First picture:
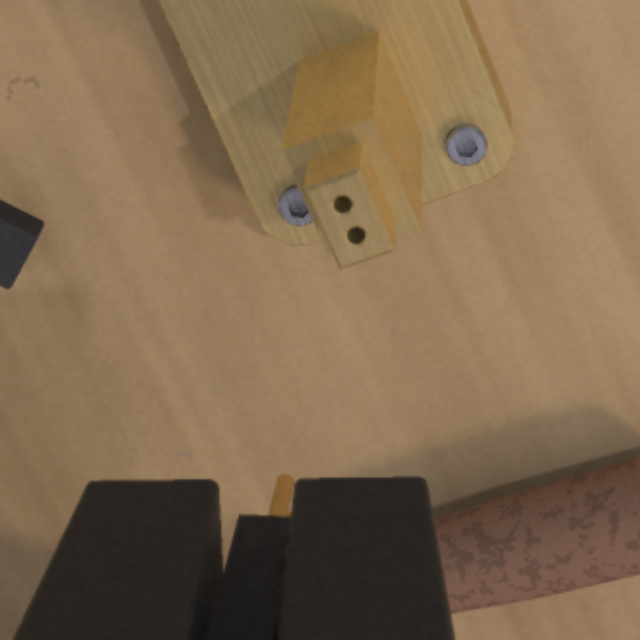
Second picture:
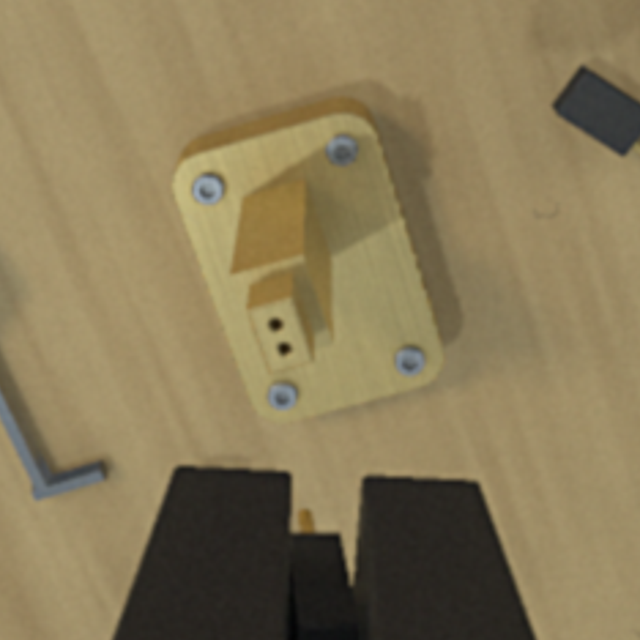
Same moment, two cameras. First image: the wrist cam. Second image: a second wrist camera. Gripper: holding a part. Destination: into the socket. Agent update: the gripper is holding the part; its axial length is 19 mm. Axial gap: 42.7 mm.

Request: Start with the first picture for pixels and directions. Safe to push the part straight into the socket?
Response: Not yet. Tilt the part's back end 4.3° right and 7.7° toward the camera, pivoting on its tip. Twist it 20.5° counterclockwise, as seen from its back end. Move the part 2.7 mm right and 4.3 mm toward the camera. Then slide it straight in.
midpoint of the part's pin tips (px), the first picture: (286, 499)
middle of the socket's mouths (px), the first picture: (349, 221)
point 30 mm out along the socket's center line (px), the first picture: (335, 372)
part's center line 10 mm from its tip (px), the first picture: (264, 591)
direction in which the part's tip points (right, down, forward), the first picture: [0.09, -0.40, 0.91]
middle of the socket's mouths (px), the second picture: (280, 337)
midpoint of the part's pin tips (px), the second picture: (304, 533)
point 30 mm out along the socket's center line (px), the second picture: (270, 483)
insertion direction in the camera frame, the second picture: [0.00, -0.30, 0.95]
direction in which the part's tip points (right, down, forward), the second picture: [-0.10, -0.19, 0.98]
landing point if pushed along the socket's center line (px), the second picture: (308, 310)
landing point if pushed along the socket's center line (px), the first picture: (317, 257)
